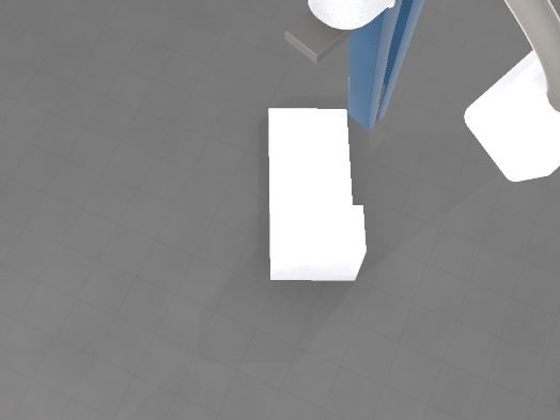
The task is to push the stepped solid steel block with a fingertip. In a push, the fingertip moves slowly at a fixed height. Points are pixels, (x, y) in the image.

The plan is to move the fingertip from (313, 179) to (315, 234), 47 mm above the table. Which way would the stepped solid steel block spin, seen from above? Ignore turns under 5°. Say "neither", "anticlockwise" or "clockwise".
neither
